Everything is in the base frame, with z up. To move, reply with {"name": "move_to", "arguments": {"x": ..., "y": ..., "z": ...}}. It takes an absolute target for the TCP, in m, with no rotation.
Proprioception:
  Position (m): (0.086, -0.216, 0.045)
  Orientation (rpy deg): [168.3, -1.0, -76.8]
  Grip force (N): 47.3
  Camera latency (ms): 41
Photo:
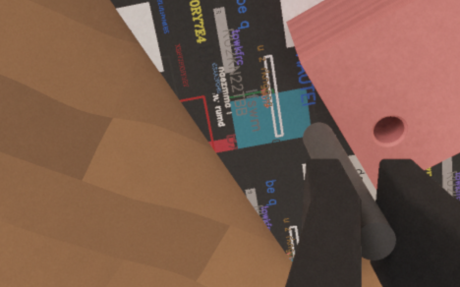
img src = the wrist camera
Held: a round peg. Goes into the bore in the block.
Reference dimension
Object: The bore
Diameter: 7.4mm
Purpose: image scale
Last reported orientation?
[168.3, -1.0, -76.8]
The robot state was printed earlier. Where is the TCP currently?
(0.086, -0.216, 0.045)
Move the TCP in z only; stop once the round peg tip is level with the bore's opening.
{"name": "move_to", "arguments": {"x": 0.086, "y": -0.216, "z": 0.039}}
